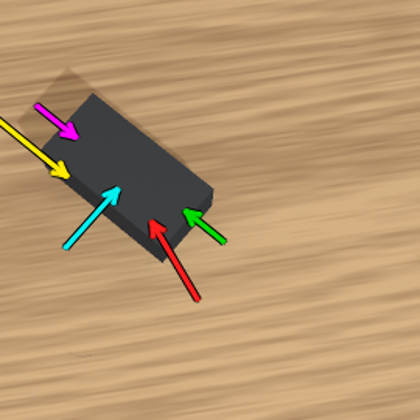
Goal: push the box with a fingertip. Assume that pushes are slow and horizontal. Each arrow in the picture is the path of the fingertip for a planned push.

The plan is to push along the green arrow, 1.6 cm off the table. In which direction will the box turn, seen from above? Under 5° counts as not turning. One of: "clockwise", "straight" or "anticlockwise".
straight
